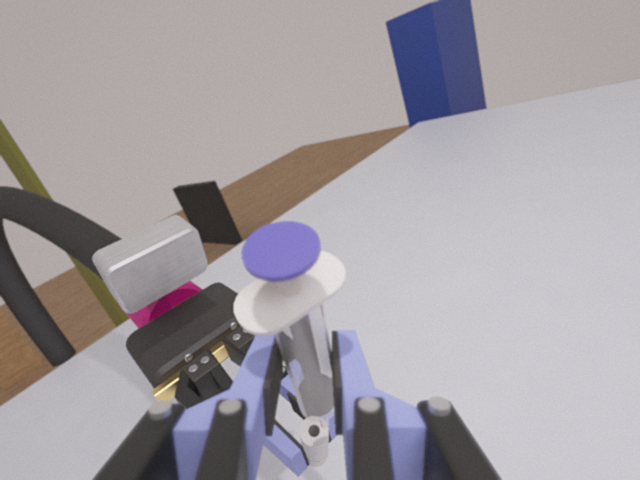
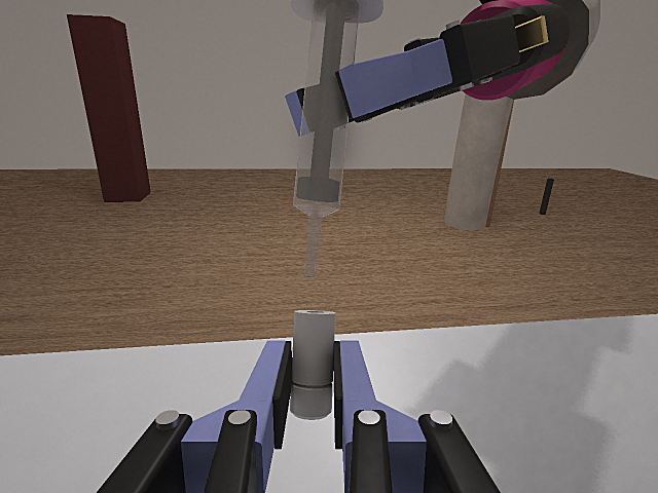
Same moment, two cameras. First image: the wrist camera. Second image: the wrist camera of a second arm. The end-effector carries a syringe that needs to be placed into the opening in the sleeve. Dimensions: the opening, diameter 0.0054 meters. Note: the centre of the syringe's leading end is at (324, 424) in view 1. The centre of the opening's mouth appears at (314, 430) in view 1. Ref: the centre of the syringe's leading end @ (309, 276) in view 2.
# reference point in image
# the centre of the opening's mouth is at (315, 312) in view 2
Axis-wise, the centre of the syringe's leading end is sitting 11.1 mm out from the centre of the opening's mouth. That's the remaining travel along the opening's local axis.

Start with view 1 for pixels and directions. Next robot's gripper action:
Swing the syringe's tail end 5 degrees right, pivoting on its leading end. Shift the syringe 5 mm left and 1 mm to the far side. Then slide it straight in.
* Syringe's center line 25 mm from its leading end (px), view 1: (318, 399)
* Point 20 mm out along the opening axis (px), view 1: (313, 413)
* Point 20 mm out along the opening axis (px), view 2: (318, 249)
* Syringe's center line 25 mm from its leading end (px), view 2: (316, 202)
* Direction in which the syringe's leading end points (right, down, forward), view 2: [-0.10, 0.99, -0.01]
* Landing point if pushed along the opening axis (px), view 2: (307, 310)
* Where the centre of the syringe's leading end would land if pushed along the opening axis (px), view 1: (324, 433)
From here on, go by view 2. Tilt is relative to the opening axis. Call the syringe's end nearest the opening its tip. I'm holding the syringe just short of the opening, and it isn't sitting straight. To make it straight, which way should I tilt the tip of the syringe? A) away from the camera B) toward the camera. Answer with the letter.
B
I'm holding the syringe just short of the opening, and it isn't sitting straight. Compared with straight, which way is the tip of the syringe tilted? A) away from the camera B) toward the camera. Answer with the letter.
A
